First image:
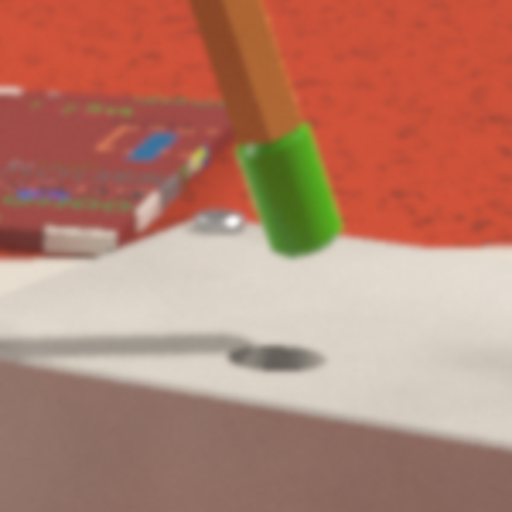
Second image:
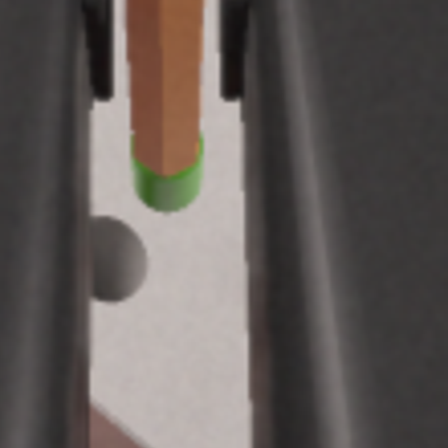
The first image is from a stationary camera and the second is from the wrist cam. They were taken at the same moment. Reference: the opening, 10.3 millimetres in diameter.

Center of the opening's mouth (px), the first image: [277, 358]
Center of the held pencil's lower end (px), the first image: [308, 245]
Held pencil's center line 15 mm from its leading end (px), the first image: [264, 115]
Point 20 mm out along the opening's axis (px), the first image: [281, 167]
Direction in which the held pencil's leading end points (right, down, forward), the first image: [0.32, 0.92, 0.23]
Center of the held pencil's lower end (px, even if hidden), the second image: [167, 180]
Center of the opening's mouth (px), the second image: [106, 258]
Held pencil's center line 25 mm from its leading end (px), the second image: [166, 104]
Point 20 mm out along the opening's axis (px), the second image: [164, 197]
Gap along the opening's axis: 10.4 mm
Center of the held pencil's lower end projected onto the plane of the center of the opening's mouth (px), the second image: [137, 212]
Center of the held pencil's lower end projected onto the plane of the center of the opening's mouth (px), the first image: [306, 342]
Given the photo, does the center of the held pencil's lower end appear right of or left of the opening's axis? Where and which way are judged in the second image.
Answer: Right
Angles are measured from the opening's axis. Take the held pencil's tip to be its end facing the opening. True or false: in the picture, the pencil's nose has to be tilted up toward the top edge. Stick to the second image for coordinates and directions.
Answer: False
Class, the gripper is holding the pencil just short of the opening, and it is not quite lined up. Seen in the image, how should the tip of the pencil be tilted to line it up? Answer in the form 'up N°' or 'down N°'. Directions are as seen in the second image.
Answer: down 4°
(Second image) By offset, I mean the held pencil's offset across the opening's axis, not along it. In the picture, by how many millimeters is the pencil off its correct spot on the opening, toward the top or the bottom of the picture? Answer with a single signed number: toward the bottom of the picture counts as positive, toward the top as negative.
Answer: -6.0 mm
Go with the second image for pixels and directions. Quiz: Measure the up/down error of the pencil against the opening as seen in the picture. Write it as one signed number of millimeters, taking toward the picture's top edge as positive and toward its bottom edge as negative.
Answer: +6.0 mm
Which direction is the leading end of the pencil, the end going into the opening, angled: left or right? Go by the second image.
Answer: right
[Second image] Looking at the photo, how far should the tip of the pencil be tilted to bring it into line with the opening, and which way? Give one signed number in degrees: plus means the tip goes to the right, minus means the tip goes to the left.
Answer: -20°
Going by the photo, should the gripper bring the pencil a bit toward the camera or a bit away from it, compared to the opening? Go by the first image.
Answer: A bit toward the camera, 6.5 mm.
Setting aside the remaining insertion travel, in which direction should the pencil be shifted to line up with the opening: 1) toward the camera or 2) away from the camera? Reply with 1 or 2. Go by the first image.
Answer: 1
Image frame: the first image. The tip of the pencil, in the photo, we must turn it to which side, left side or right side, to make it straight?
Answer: left
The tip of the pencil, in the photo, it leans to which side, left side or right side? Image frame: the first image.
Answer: right
